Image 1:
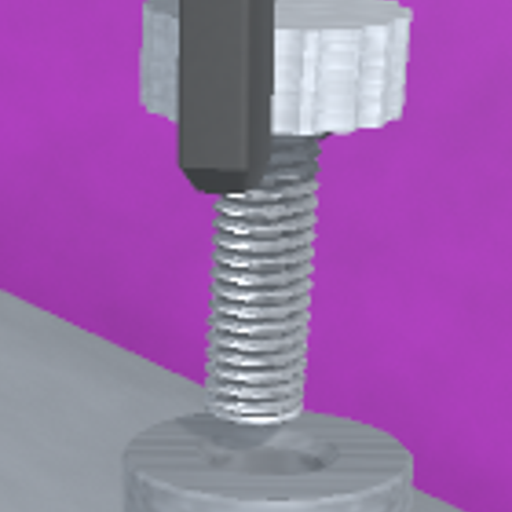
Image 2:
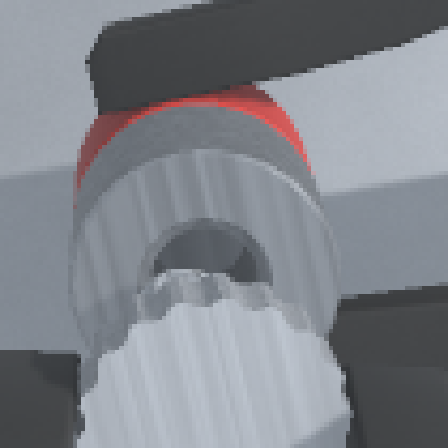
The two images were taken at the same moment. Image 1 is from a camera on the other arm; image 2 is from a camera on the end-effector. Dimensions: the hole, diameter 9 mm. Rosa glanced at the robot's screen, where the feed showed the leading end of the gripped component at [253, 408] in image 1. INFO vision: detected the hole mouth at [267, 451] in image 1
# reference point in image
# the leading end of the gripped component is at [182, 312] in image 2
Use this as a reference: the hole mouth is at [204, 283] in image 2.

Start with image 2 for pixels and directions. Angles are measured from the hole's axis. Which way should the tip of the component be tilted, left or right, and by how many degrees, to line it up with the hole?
Right, 3 degrees
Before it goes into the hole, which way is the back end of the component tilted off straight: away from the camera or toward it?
The back end is tilted 2° toward the camera.
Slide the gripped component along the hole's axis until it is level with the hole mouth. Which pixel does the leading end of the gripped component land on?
[181, 302]
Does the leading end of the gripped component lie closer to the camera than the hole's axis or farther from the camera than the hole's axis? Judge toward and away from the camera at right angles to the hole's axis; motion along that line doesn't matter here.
farther
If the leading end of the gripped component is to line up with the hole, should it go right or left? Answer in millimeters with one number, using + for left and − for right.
-2.1
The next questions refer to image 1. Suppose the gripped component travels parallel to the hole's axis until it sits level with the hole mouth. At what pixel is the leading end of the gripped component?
[252, 442]
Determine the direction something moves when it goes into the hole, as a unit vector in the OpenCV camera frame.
[0.00, 0.92, 0.39]
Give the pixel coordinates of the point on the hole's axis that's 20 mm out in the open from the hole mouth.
[276, 195]
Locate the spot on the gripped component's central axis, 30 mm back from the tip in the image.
[276, 15]
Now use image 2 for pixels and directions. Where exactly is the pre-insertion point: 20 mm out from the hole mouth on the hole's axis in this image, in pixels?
[214, 362]
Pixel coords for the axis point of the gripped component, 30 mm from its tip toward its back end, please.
[214, 429]
